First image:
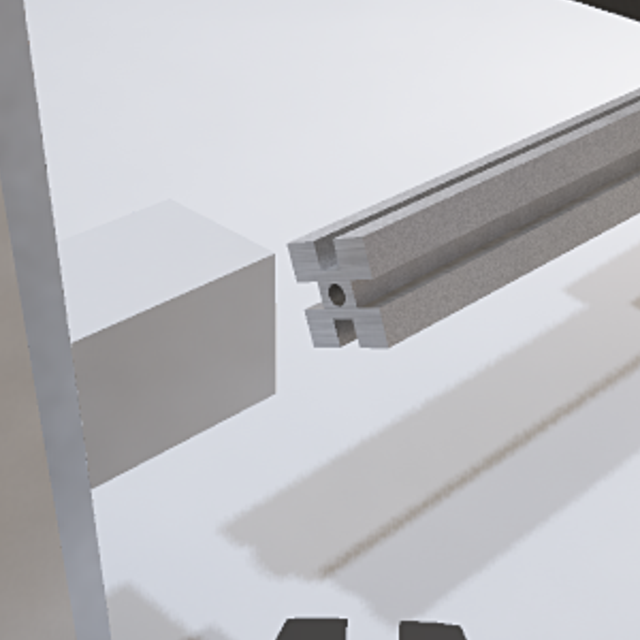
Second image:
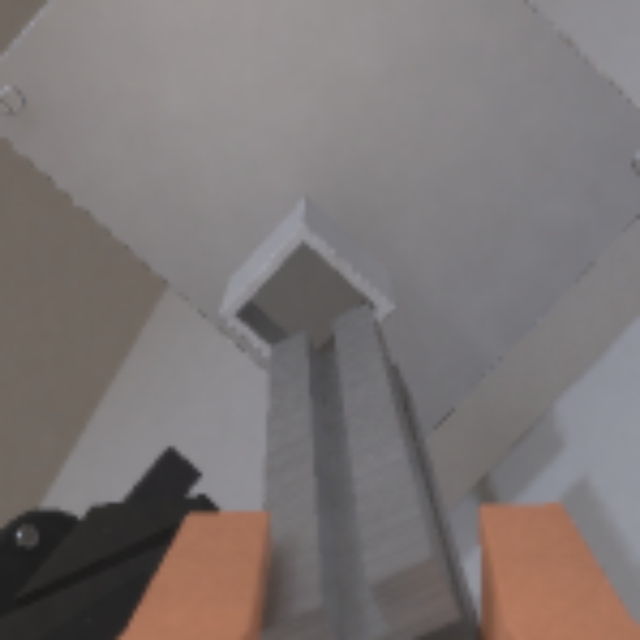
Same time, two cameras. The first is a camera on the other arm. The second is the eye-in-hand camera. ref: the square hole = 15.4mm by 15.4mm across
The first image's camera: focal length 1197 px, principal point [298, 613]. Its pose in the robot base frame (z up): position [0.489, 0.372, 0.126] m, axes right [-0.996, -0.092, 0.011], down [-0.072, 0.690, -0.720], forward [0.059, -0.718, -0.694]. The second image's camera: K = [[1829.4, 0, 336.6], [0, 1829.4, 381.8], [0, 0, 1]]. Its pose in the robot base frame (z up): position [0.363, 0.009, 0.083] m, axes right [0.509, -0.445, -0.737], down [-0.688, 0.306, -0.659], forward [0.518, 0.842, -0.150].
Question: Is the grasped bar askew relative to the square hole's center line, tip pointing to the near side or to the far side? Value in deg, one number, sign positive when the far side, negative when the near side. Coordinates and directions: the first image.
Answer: -1.4

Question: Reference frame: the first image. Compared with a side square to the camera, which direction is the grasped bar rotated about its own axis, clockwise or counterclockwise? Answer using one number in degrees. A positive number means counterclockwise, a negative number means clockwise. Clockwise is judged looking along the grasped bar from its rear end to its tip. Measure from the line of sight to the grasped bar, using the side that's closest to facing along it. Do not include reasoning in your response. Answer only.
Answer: 15.7

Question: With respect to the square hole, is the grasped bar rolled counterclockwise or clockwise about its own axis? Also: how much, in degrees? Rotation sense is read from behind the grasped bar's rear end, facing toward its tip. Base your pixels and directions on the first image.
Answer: Clockwise, 23.1°

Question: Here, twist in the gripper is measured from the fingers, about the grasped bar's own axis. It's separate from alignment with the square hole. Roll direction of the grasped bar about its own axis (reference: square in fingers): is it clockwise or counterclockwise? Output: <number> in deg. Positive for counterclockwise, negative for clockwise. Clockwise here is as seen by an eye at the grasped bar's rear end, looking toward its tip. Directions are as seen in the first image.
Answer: 22.6

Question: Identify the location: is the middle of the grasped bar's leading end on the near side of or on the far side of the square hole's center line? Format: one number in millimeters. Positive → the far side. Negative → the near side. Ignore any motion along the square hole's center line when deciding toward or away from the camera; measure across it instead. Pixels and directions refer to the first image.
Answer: 4.1

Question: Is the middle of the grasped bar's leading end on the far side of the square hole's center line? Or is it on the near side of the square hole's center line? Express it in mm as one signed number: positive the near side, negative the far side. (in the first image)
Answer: -4.1

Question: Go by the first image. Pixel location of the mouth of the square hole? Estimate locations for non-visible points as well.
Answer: [225, 296]

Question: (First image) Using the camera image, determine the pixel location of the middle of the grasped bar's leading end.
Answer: [336, 295]

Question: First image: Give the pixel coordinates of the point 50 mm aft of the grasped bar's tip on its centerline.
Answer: [555, 188]

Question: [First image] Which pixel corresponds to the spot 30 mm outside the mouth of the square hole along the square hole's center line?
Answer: [391, 221]

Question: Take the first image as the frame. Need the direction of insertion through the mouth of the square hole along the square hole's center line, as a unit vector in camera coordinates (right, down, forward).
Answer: [-0.72, 0.47, -0.50]

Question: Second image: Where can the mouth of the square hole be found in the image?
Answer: [306, 311]

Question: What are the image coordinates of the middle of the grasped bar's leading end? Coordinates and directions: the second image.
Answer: [341, 372]

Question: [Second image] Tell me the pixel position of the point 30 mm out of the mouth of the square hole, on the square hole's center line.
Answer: [303, 352]

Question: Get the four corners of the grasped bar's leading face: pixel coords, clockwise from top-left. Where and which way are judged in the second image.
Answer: [270, 346], [368, 302], [412, 397], [315, 441]

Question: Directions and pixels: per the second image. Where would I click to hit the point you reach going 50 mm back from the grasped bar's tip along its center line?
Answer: [354, 463]

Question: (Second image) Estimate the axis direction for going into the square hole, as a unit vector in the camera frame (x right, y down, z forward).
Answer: [0.00, -0.22, 0.98]

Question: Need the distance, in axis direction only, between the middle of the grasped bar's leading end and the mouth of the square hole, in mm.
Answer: 19.6 mm

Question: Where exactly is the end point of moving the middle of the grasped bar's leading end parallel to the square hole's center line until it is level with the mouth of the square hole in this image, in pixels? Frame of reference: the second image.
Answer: [340, 344]

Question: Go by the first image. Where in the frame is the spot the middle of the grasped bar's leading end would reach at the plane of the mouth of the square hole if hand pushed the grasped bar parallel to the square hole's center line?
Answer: [228, 347]
